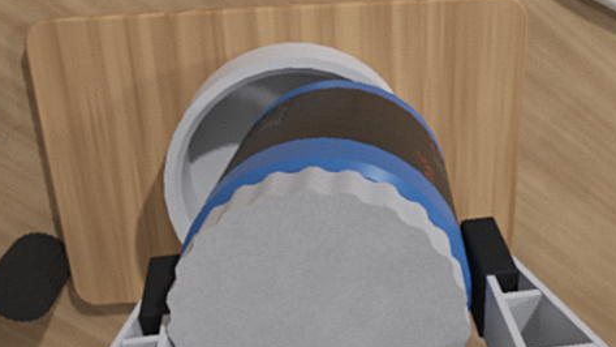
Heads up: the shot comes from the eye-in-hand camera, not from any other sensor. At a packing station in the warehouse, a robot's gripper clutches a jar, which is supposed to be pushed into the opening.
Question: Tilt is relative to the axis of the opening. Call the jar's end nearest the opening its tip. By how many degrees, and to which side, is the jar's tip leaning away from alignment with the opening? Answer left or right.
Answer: 8 degrees, right
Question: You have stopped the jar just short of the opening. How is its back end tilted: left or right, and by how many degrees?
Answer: Left, 8°
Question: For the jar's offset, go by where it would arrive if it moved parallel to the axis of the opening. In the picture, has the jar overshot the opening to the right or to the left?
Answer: It has overshot to the right.
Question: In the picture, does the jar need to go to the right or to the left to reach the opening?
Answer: It needs to go to the left.
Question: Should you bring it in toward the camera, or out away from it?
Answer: Out away from it
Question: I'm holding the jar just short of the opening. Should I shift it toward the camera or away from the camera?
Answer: I should shift it away from the camera.
